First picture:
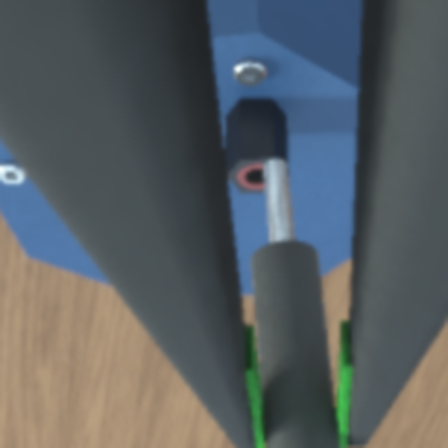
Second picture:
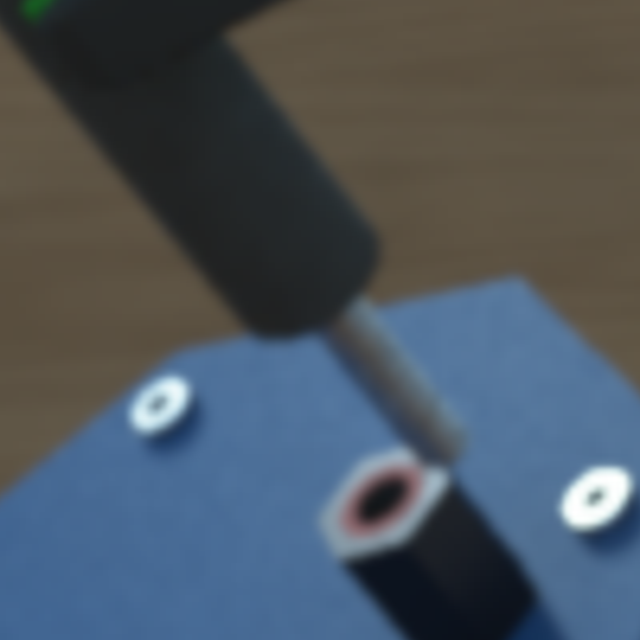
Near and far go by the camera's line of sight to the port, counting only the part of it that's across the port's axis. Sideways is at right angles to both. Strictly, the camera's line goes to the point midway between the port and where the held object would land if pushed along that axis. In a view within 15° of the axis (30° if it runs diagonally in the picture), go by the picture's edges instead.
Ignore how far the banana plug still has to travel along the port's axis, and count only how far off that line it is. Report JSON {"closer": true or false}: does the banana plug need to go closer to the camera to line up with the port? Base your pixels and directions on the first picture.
{"closer": false}
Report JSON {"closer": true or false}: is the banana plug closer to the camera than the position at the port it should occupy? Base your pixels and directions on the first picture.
{"closer": true}
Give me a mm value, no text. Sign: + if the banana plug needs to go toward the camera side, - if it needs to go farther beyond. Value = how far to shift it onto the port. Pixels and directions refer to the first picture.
-5.6
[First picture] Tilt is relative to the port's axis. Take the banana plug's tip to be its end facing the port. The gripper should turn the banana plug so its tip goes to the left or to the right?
So the tip goes to the right.
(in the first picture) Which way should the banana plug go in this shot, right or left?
It should go left.
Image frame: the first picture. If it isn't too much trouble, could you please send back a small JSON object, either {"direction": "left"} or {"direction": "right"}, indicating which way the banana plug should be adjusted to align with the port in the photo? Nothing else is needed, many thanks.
{"direction": "left"}
